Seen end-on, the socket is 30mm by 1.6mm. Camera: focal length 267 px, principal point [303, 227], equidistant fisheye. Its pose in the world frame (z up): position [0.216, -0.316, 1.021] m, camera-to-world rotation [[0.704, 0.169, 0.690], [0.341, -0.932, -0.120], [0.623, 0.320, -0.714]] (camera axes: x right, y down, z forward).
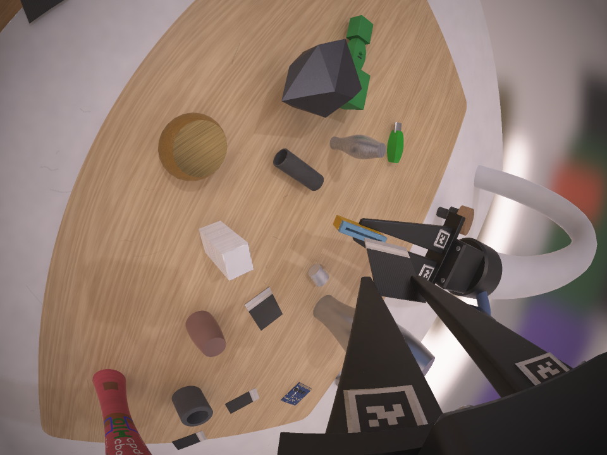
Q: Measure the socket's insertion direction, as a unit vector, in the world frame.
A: [0.55, 0.09, -0.83]
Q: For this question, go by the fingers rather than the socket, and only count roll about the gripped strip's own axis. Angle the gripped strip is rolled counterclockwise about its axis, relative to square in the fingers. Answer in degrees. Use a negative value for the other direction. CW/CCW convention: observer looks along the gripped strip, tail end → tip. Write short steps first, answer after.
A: Across its tip, its midline runs from [364, 238] to [405, 248]
Square in the fingers, that would run from [362, 243] to [407, 243]
So it's rolled about 15° clockwise
Answer: -15
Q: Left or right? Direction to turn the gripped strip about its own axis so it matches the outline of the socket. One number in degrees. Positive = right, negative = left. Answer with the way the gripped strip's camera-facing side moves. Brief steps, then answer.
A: Across its tip, its midline runs from [364, 238] to [405, 248]
Matched to the socket, that would run from [365, 235] to [403, 250]
So it's rolled about 7° left
Answer: +7
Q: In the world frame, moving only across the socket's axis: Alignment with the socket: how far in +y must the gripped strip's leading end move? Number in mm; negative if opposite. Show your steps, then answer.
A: Move right ≈ -4.4 mm, along [0.76, 0.35, 0.55]
Move down in the image ≈ 3.2 mm, along [0.34, -0.93, 0.13]
y: -4.4 × 0.35 + 3.2 × -0.93 = -4.5 mm
Answer: -4.5
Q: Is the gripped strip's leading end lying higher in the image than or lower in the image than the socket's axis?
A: Higher
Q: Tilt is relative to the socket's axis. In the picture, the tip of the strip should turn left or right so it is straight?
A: left
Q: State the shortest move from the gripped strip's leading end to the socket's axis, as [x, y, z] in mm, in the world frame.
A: [-2.2, -4.5, -2.0]
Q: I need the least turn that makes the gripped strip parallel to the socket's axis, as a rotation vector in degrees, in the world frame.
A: [-18, 0, -12]
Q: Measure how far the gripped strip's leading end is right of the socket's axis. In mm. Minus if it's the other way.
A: +4.4
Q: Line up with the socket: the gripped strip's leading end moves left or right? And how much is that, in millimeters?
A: Left, 4.4 mm
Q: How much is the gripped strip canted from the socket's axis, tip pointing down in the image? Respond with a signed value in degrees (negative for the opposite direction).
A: -20
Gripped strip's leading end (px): [385, 243]
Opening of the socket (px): [364, 235]
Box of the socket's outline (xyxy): [345, 227, 382, 242]
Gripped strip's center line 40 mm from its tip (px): [400, 291]
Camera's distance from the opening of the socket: 19.3 cm
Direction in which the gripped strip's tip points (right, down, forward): [0.04, -0.57, 0.82]
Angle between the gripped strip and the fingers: 24°
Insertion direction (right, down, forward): [-0.10, -0.25, 0.96]
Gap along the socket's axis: 29.1 mm
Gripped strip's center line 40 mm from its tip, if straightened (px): [415, 268]
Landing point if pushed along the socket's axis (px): [370, 230]
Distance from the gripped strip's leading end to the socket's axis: 5.4 mm
